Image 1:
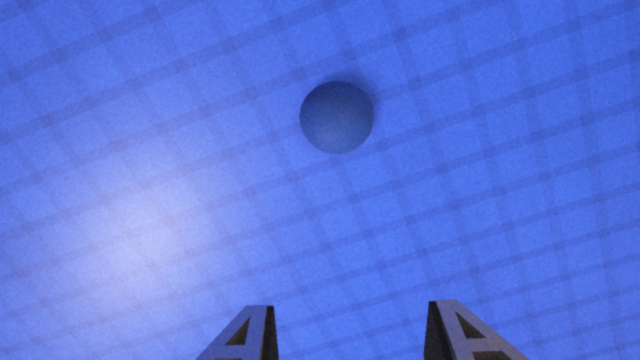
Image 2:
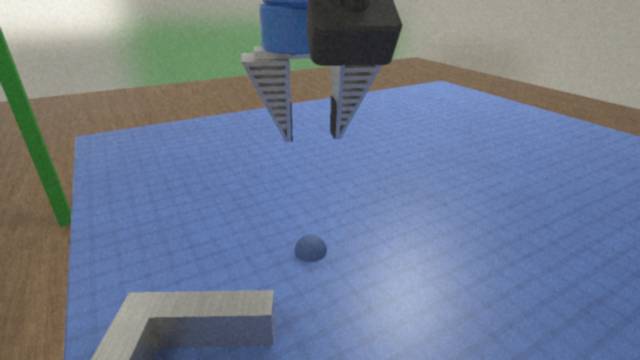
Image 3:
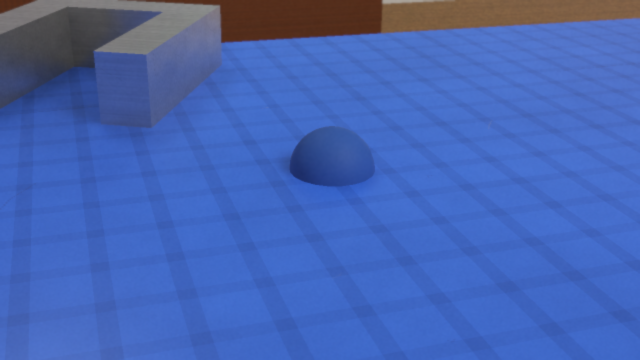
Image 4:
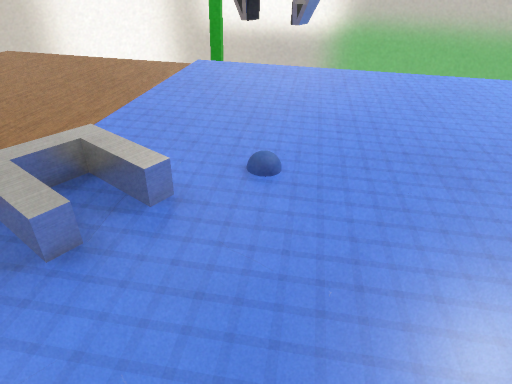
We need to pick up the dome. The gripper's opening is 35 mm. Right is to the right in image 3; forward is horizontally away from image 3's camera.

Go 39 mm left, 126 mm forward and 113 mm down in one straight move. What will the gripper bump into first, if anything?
Nothing
